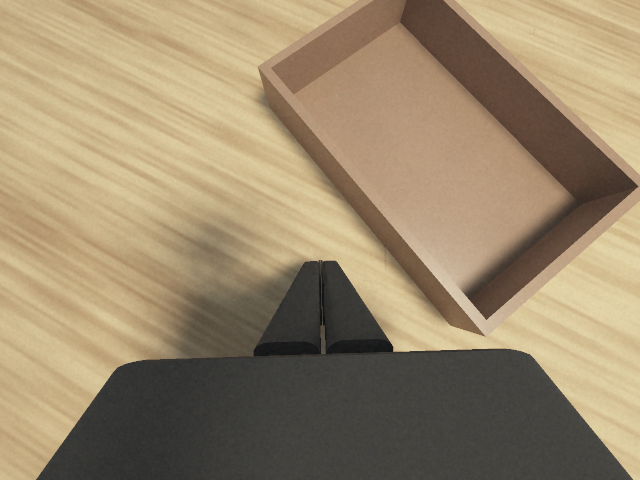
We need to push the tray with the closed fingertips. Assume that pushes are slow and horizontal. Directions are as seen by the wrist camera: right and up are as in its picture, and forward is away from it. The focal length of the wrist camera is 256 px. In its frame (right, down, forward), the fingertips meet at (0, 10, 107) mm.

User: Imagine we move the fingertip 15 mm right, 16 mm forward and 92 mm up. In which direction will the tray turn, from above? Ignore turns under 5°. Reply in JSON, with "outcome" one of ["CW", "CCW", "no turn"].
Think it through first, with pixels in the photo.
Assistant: The push goes from (320, 264) to (352, 70).
In the photo, it goes mostly up.
The center of mass is at (428, 147). Projected to the push's height, it's at (431, 143).
The push's line passes left of the center of mass.
Pushing up, left of the center of mass, turns it clockwise.
Answer: {"outcome": "CW"}
